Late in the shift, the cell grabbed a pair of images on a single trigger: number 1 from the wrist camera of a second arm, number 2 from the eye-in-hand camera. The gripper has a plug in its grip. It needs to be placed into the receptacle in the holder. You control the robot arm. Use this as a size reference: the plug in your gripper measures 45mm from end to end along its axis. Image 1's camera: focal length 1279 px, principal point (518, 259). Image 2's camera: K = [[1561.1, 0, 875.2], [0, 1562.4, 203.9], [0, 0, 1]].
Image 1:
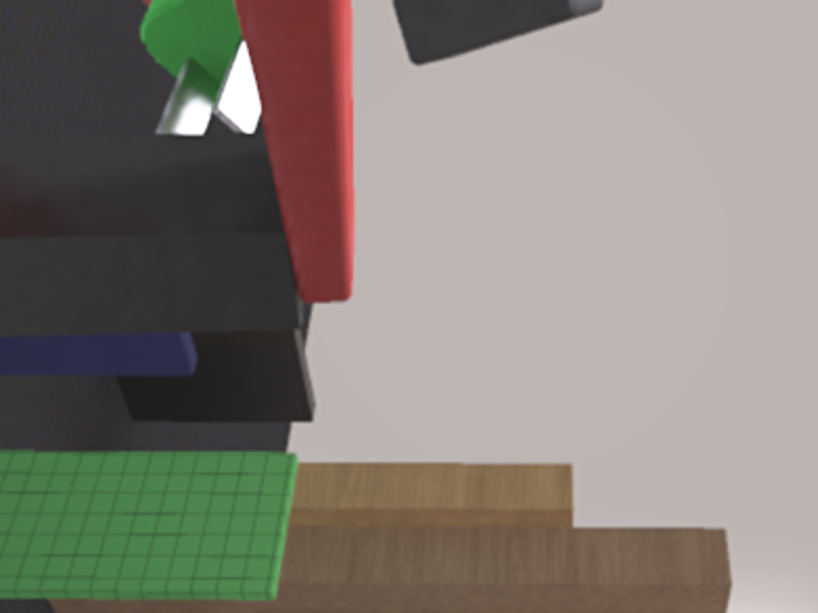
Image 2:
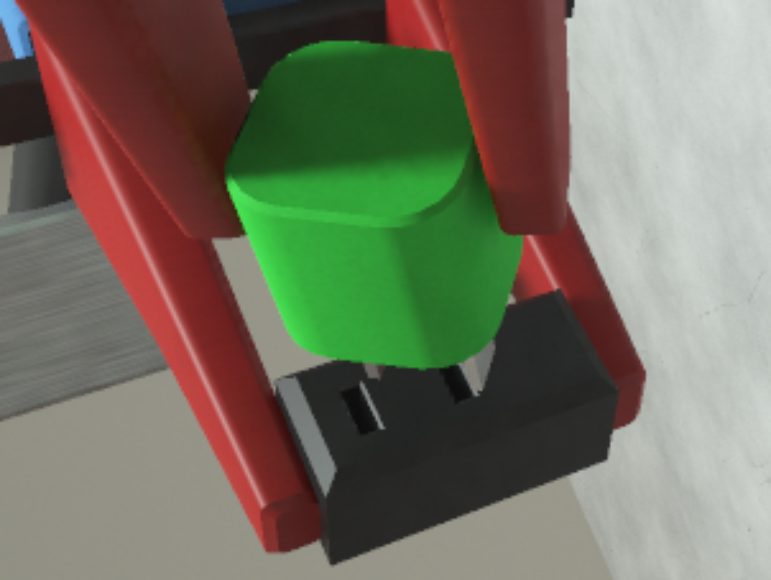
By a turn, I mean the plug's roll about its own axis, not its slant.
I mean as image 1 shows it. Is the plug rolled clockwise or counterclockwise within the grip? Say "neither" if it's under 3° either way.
counterclockwise
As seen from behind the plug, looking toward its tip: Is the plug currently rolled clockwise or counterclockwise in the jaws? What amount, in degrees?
clockwise, 9°
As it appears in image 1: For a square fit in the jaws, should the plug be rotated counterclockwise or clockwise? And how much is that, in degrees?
clockwise, 9°
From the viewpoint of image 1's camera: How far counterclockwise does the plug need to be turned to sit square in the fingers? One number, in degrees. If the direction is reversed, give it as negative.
-9
